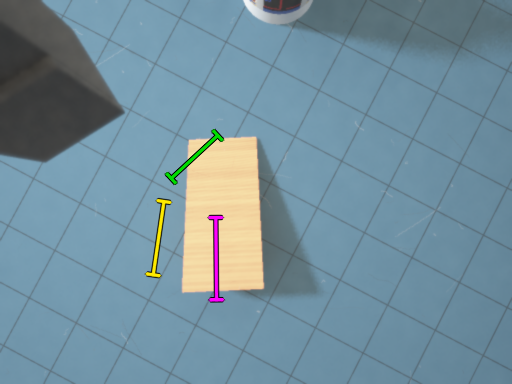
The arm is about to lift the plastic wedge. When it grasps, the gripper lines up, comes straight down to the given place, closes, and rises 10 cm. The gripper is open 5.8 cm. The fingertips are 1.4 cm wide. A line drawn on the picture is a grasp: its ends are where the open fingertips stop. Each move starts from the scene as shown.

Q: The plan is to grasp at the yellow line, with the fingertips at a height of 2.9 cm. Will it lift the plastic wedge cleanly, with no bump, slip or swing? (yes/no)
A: no

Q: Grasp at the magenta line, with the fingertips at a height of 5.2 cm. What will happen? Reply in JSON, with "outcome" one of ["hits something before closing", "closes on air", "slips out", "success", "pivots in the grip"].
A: {"outcome": "closes on air"}

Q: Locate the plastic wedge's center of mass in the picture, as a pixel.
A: (224, 228)
